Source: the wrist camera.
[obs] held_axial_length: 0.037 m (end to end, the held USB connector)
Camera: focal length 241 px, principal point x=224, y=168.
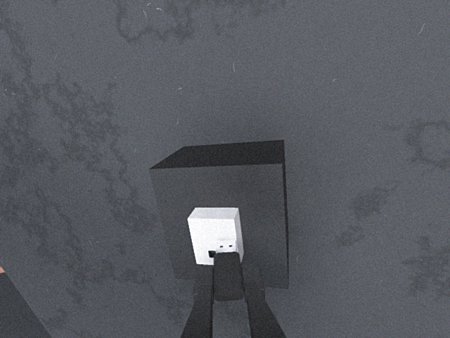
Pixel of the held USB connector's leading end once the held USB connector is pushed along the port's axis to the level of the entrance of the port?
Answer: x=227, y=239

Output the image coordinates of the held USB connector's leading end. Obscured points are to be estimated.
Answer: x=225, y=242

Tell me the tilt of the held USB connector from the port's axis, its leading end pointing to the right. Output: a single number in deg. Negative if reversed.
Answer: -16

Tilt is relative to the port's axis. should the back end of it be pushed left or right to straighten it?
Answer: left

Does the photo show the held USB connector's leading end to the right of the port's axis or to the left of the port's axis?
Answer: Right

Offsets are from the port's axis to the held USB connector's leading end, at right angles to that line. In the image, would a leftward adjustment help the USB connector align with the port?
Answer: Yes

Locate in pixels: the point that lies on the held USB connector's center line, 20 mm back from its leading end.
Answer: x=227, y=267

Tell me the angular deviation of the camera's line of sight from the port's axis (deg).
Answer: 43

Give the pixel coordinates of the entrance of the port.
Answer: x=218, y=254

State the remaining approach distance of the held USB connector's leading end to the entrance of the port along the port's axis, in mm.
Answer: 3 mm

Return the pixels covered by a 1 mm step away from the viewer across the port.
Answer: 1.2

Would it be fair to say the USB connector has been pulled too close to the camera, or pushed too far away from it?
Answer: pulled

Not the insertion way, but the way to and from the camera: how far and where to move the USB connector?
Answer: 13 mm farther from the camera

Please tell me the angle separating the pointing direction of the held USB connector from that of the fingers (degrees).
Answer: 0

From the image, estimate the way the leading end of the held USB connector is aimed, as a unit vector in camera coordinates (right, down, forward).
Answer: [-0.04, -0.37, 0.93]
